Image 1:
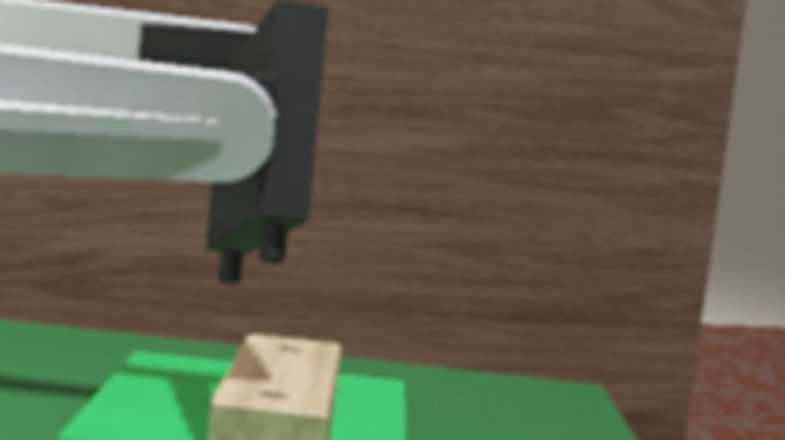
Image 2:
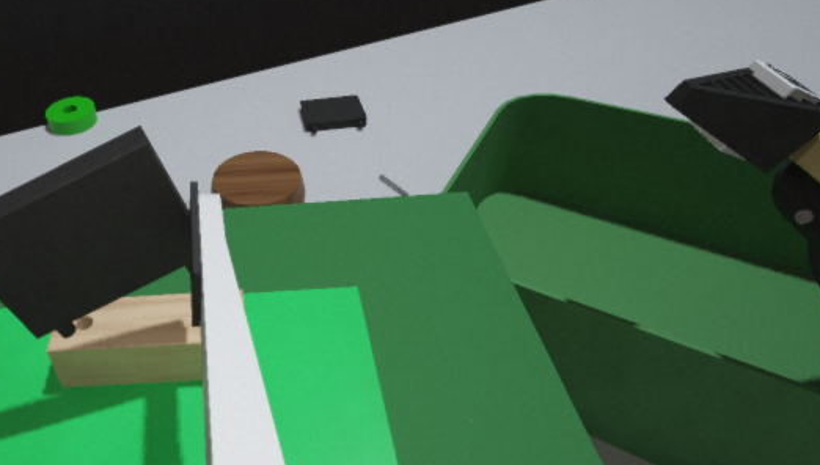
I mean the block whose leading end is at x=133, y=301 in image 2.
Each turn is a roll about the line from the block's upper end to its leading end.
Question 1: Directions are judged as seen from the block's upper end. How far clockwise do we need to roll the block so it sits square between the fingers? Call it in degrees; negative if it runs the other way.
12
